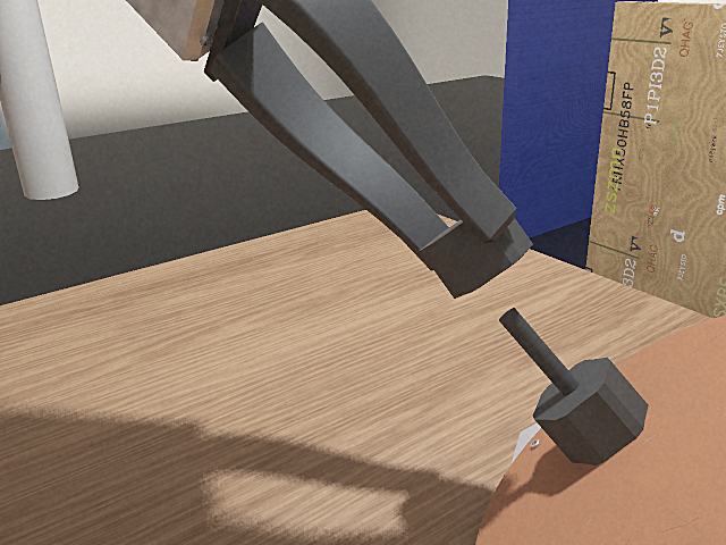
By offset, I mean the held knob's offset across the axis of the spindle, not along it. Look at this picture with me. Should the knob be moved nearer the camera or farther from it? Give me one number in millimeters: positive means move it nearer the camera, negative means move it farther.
+7.0 mm

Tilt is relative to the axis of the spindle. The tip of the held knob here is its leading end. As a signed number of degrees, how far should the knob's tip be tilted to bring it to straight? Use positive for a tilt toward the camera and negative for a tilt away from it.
-3°

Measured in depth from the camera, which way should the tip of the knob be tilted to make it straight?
Away from the camera

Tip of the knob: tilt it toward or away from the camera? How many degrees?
Away, 3°

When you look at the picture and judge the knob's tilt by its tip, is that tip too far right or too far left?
The tip is too far left.

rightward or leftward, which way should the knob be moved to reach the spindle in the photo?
leftward

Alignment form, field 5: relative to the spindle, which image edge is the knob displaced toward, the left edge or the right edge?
Right edge
